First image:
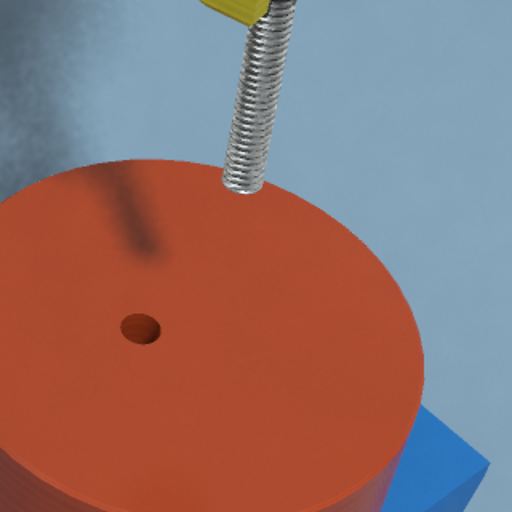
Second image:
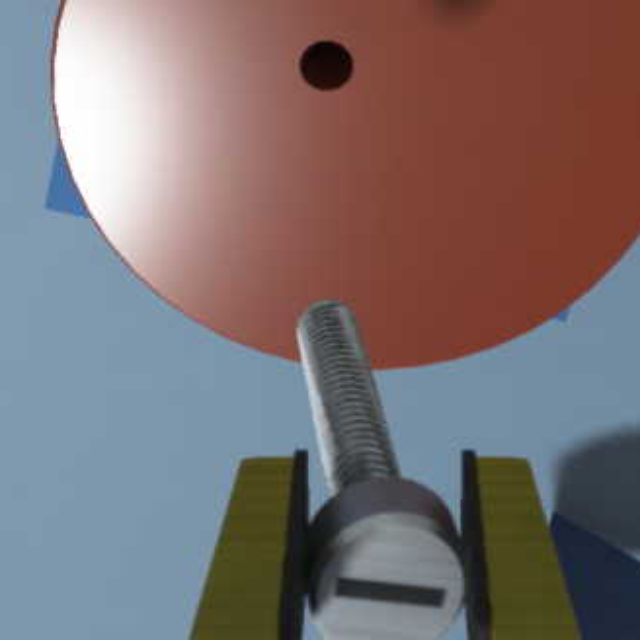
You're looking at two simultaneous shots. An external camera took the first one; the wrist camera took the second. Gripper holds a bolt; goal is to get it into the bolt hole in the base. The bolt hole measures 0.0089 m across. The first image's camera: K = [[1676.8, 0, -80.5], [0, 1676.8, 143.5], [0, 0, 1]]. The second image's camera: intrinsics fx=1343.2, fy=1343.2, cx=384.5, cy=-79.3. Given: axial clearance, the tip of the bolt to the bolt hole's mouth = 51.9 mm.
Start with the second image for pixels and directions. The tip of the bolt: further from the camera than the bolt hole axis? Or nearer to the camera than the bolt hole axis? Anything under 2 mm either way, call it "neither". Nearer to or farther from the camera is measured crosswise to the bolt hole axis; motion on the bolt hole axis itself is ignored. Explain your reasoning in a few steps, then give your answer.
The second image: leading end at (327, 326), bolt hole at (326, 65)
The first image: leading end at (241, 184), bolt hole at (140, 328)
Let g be the gap along the axis, d the offset away from the second image's camera, and s the offset to the right in the second image
s ≈ 3.2 mm
In the second image it looks 33.2 mm out along the axis: 0.39 g + 0.92 d - 0.02 s = 33.2
In the first image it looks 31.1 mm out along the axis: 0.67 g - 0.38 d + 0.64 s = 31.1
Solving: g = 51.5 mm, d = 14.3 mm
Answer: Further
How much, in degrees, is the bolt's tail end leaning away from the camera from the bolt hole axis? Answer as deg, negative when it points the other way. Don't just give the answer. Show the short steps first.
Leading end at (327, 326)
50 mm back along its center line: (387, 579)
If it were straight, that would be at (306, 632)
The difference has a component of 51.2 px nearer to the camera
At about 8.72 px/mm, that's 51.2 / 8.72 = 5.9 mm
Its tail end leans asin(5.9 / 50) = 7° that way, so its leading end points further from the camera
Answer: -7
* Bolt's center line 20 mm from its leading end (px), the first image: (257, 94)
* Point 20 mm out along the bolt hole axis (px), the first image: (152, 265)
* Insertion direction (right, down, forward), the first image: [-0.03, 0.73, 0.68]
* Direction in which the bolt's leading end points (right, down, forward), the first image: [-0.05, 0.84, 0.53]
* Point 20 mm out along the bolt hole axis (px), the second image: (321, 118)
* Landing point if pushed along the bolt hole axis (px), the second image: (339, 147)
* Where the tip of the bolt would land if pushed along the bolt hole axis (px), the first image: (202, 357)
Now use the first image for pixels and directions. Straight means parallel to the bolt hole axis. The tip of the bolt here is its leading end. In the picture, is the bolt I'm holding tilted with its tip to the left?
No
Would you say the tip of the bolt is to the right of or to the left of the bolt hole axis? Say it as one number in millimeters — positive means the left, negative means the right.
-14.0
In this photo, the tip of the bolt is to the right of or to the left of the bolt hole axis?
Right
